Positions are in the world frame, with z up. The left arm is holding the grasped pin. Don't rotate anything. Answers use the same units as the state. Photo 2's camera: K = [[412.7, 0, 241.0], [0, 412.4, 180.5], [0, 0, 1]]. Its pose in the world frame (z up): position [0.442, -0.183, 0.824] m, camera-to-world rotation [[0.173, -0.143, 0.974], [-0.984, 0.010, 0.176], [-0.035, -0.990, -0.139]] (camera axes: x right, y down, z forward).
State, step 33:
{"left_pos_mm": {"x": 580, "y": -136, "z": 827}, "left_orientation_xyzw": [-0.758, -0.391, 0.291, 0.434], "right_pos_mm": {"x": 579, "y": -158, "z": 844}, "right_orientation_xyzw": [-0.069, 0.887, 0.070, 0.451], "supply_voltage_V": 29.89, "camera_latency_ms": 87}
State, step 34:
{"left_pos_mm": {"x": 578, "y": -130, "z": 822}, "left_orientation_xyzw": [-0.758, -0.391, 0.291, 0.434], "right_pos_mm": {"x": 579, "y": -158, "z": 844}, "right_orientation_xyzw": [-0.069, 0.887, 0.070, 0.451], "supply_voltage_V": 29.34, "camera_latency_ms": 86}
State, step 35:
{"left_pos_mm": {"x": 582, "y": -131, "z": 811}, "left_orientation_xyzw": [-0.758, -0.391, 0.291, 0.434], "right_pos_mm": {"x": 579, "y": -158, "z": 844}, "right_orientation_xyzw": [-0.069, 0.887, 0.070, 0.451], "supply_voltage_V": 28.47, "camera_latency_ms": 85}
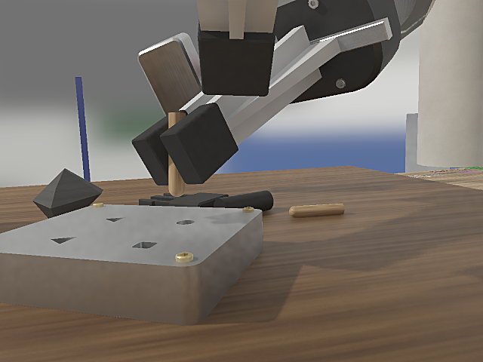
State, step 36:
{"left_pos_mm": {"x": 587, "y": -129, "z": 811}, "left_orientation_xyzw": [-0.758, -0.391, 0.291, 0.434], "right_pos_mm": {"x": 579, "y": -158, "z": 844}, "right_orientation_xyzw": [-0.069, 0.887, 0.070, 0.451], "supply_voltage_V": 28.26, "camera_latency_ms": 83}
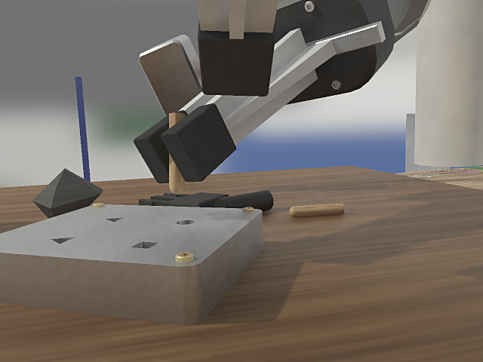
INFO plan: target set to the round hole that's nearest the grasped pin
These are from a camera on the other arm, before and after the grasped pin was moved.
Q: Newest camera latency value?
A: 83 ms
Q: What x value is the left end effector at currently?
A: 587
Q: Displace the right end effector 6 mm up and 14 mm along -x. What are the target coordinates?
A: {"x": 565, "y": -158, "z": 850}
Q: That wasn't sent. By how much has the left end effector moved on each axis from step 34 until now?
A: {"x": 9, "y": 1, "z": -11}
